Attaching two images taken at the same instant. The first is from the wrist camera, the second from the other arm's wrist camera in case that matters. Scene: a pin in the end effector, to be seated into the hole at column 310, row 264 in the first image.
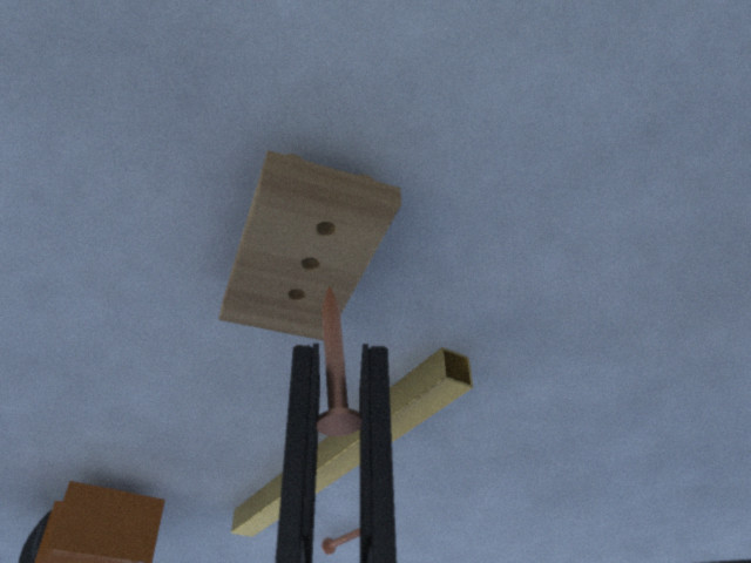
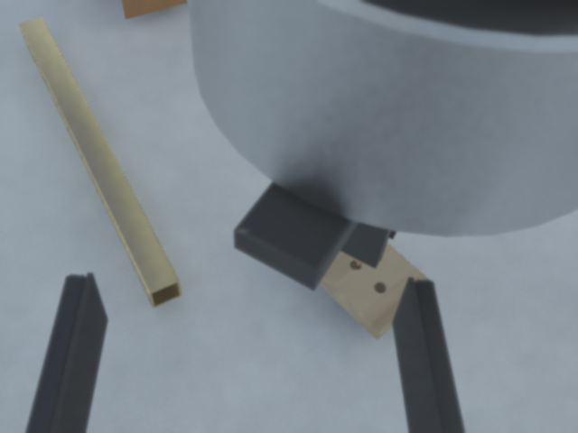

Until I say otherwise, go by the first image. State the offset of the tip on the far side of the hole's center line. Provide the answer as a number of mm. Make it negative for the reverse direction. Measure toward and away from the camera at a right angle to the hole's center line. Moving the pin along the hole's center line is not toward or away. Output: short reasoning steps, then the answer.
The first image: tip at (329, 286), hole at (310, 264)
The second image: tip at (358, 264), hole at (355, 264)
Let g be the gap along the axis, d the offset away from the first image's camera, and s the offset to the right in the first image
s ≈ 4.0 mm
In the first image it looks 4.0 mm out along the axis: 0.74 g + 0.67 d - 0.01 s = 4.0
In the second image it looks 0.7 mm across the axis (right is positive): -0.96 d - 0.28 s = 0.7
Solving: g = 7.2 mm, d = -1.9 mm
=> -1.9
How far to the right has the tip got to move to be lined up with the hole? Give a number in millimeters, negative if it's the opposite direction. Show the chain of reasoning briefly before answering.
Tip at (329, 286), hole at (310, 264)
Gap along the axis ≈ 7.1 mm
Pushed straight in, it lands at (330, 259)
Its miss has a component of 19.9 px to the right
Scale that way ≈ 5.01 px/mm
Offset = 19.9 / 5.01 = 4.0 mm
=> -4.0
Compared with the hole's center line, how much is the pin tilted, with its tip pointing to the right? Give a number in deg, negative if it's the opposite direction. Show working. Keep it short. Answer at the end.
Tip at (329, 286)
20 mm back along its center line: (335, 374)
If it were straight, that would be at (326, 376)
The difference has a component of 9.6 px to the right
At about 5.89 px/mm, that's 9.6 / 5.89 = 1.6 mm
Its rear end leans asin(1.6 / 20) = 5° that way, so its tip points to the left
=> -5
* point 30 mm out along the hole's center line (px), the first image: (301, 396)
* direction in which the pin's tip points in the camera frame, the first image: [-0.10, -0.74, 0.66]
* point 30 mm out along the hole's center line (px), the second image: (371, 208)
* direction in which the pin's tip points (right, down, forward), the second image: [-0.03, 0.51, 0.86]
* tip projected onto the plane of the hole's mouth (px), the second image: (354, 276)
